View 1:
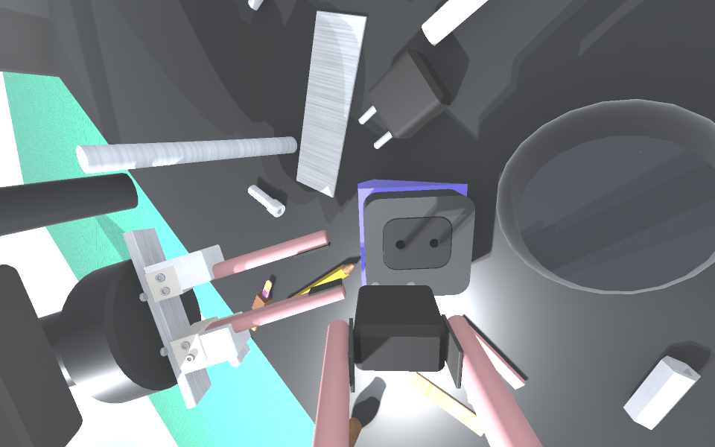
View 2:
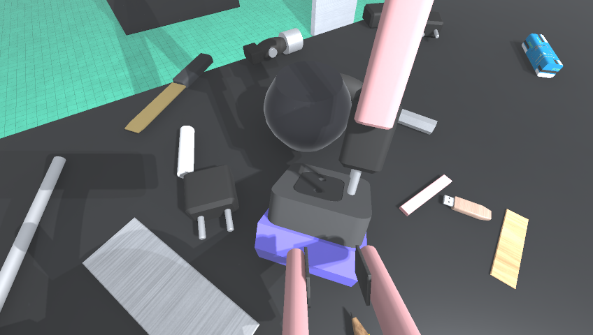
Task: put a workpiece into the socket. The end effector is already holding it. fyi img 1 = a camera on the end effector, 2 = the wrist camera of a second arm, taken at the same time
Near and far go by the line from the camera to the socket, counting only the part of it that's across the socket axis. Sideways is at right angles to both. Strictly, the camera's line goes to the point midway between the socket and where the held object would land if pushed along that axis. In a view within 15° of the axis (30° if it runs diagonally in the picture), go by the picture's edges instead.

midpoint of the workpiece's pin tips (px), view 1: (393, 285)
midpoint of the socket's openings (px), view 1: (417, 243)
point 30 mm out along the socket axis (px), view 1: (430, 267)
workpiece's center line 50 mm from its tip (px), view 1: (399, 350)
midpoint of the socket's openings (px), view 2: (320, 184)
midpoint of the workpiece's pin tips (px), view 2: (351, 185)
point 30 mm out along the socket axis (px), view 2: (330, 141)
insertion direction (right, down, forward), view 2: [-0.17, 0.91, 0.38]
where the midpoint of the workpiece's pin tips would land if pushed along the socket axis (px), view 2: (346, 202)
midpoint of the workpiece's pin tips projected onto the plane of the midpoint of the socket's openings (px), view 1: (390, 275)

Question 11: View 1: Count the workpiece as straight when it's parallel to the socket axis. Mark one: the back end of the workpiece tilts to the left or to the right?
left

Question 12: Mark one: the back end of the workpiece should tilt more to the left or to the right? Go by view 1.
right

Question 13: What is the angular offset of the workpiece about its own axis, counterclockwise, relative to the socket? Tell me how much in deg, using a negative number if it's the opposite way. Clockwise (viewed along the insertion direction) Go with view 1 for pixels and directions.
-0.2

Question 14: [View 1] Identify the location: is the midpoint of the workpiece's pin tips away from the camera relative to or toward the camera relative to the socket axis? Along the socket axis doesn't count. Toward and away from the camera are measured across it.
away

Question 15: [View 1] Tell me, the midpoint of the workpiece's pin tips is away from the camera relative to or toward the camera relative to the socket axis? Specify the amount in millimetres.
away, 12 mm

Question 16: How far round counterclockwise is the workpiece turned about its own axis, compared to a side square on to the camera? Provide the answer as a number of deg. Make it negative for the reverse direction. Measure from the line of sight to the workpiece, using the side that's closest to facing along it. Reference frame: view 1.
-4.8
